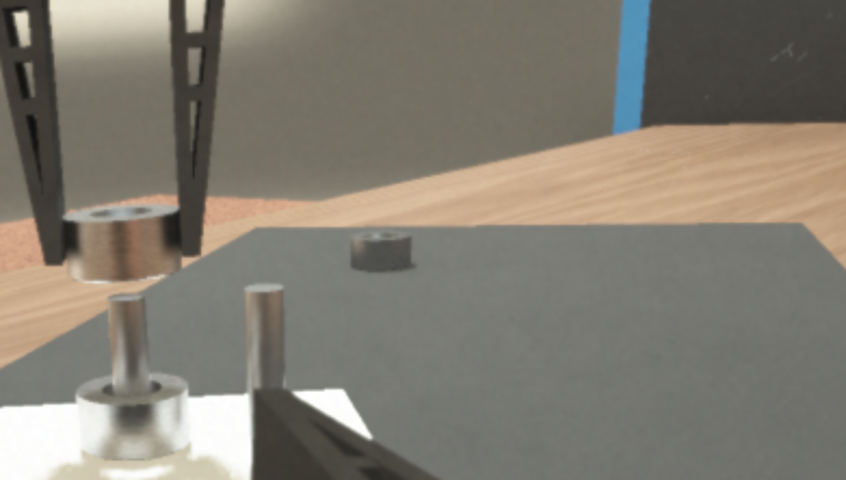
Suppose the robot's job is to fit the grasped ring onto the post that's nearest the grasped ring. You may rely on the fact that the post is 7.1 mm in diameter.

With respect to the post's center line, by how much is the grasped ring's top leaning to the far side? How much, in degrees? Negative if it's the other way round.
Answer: 0
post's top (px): (126, 296)
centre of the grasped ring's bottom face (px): (124, 271)
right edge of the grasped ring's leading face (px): (181, 267)
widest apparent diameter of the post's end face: 38 px
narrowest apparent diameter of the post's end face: 8 px
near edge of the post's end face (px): (126, 300)
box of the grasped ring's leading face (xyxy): [67, 260, 181, 283]
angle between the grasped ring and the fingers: 0°

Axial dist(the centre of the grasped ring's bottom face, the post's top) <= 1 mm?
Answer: no
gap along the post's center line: 4.5 mm
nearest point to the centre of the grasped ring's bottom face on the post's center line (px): (124, 272)
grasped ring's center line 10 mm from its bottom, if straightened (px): (121, 217)
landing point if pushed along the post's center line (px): (126, 295)
